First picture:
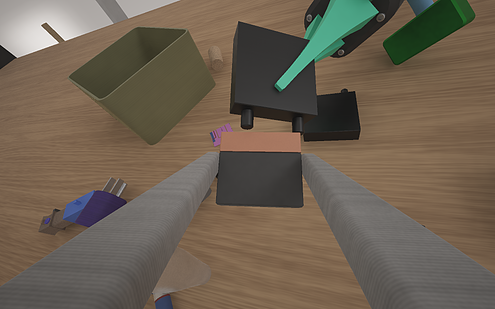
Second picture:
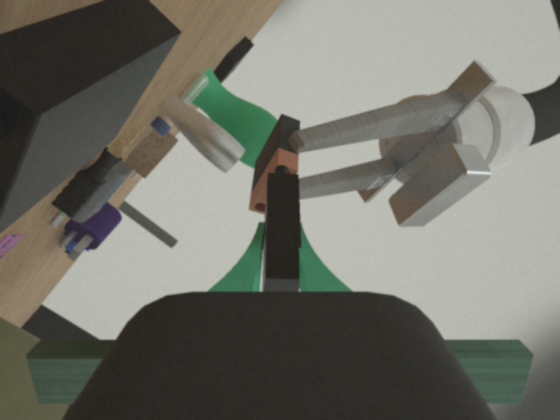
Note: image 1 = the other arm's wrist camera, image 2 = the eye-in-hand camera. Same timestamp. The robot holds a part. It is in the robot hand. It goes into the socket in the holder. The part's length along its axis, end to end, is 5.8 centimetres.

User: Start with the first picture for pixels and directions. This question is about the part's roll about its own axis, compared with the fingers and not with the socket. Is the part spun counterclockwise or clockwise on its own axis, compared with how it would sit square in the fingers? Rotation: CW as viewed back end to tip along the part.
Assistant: Clockwise
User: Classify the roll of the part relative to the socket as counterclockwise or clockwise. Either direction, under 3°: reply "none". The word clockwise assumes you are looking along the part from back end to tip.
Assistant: Counterclockwise
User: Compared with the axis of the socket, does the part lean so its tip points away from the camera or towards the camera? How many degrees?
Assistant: 4° away
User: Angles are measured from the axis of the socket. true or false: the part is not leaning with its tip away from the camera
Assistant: false
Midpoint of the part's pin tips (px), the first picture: [273, 131]
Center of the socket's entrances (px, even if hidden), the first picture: [260, 136]
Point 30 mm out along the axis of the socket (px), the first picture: [260, 88]
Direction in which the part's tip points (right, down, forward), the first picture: [-0.03, 0.97, -0.22]
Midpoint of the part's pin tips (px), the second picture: [279, 188]
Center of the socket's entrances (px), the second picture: [271, 191]
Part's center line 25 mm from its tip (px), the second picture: [279, 232]
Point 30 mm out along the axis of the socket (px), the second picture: [266, 242]
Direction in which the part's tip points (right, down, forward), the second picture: [0.00, -0.82, 0.57]
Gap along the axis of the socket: 2.4 mm
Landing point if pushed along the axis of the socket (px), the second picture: [279, 184]
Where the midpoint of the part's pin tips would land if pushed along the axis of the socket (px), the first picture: [273, 135]
